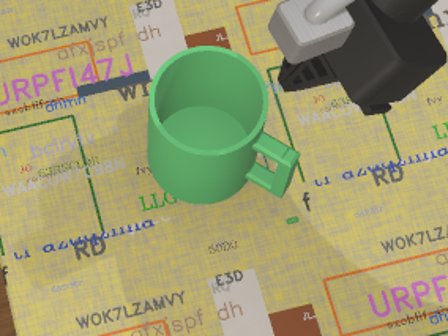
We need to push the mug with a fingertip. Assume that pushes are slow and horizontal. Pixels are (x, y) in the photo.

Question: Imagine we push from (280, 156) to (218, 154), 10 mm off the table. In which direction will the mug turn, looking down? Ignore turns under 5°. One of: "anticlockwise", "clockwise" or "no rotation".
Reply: no rotation

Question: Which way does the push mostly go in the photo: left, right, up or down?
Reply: left
